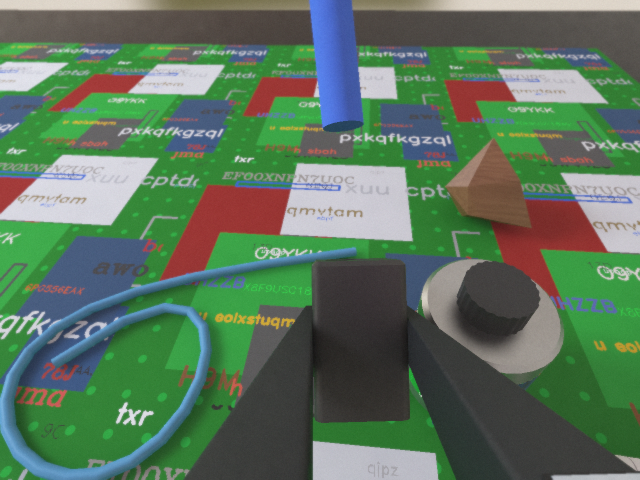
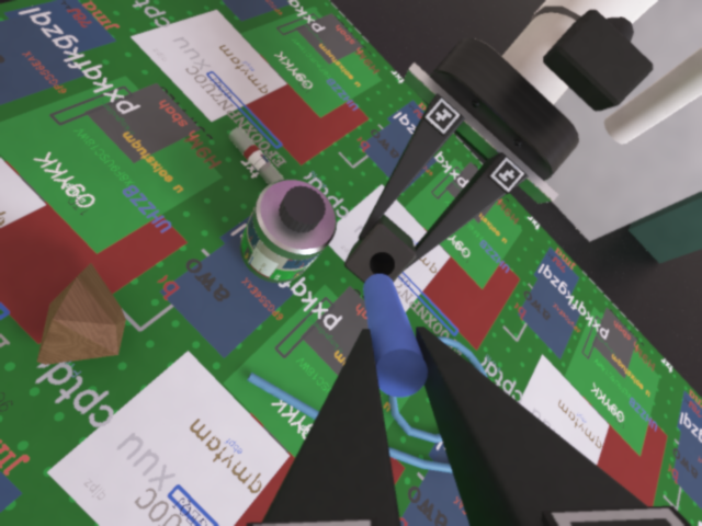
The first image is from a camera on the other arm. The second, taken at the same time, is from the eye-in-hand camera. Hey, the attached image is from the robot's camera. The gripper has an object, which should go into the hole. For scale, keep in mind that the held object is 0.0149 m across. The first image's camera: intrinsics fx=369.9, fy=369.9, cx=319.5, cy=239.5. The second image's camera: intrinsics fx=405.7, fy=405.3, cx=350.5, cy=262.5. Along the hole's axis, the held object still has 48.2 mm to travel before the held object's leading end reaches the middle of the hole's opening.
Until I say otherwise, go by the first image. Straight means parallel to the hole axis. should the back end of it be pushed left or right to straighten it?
right
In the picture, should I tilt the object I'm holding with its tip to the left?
Yes
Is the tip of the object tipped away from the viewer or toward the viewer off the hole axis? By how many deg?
away, 5°
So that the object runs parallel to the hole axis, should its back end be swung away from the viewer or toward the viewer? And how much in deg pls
away, 5°
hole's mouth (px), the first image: [346, 259]
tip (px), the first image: [343, 126]
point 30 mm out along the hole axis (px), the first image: [344, 176]
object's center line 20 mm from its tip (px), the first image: [337, 70]
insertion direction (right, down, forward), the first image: [0.02, 1.00, -0.03]
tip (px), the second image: [379, 289]
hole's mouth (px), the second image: [382, 264]
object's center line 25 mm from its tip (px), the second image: [383, 306]
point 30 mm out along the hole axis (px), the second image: [380, 278]
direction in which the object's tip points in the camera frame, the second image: [-0.01, -0.23, 0.97]
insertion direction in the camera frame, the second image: [0.10, -0.24, 0.97]
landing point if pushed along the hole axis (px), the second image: [382, 264]
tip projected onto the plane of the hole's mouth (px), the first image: [346, 259]
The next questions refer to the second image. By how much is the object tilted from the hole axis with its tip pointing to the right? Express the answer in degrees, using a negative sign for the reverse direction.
-7
